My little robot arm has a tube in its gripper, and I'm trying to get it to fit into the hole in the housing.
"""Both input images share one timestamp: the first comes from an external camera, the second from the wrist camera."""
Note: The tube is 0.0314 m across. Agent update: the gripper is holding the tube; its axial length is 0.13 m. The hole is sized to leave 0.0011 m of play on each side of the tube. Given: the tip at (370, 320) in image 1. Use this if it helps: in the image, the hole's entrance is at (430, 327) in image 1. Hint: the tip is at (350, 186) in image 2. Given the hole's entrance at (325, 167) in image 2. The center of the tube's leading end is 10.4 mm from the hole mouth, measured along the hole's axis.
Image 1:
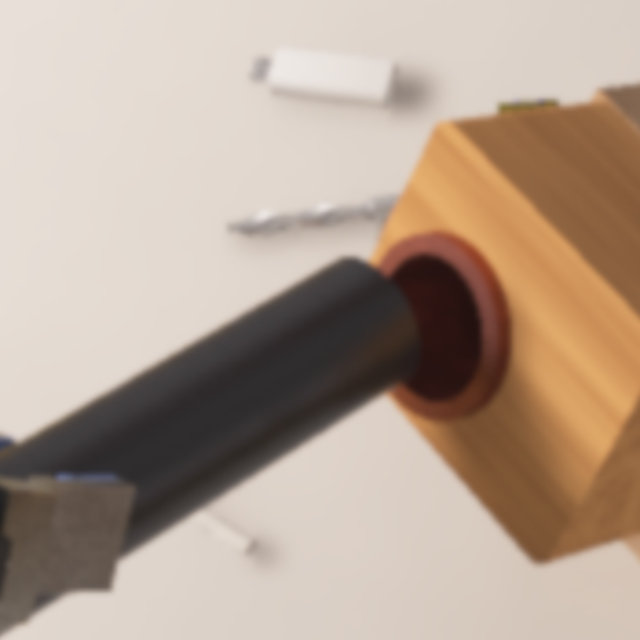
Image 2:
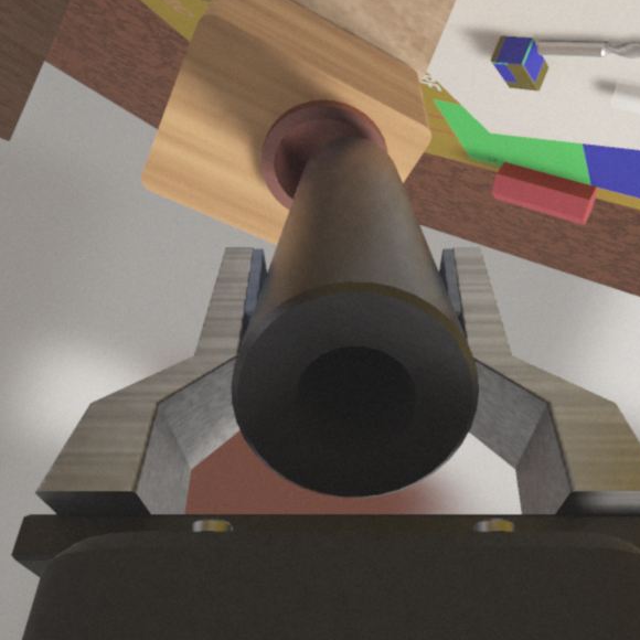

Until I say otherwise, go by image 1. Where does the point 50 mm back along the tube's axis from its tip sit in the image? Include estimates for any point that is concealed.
(198, 423)
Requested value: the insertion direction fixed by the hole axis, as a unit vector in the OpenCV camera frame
[0.64, -0.01, 0.77]
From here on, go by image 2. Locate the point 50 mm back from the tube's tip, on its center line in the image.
(351, 229)
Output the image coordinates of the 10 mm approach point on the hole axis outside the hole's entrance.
(323, 182)
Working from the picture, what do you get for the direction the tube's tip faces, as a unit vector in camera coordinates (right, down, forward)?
[-0.01, -0.36, 0.93]
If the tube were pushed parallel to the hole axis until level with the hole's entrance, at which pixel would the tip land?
(350, 171)
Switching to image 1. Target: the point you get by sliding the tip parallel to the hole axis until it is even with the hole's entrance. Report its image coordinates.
(404, 313)
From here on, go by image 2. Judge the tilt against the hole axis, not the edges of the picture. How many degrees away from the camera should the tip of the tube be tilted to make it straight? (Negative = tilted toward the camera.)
-18°
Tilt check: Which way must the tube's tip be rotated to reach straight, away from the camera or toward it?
The tip must be rotated 18° toward the camera.
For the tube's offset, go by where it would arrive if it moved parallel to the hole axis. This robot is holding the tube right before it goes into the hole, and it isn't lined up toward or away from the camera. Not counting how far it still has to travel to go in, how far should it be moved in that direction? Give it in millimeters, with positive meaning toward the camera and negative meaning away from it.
+0.9 mm
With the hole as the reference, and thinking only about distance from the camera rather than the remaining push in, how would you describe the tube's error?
Further from the camera than the target
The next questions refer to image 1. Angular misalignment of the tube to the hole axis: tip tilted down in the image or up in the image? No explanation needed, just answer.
Up
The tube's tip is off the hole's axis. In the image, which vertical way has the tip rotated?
Up
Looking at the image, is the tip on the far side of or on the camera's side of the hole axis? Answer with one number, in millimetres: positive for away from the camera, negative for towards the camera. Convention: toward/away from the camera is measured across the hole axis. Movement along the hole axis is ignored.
7.5
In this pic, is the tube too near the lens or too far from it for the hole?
Too far
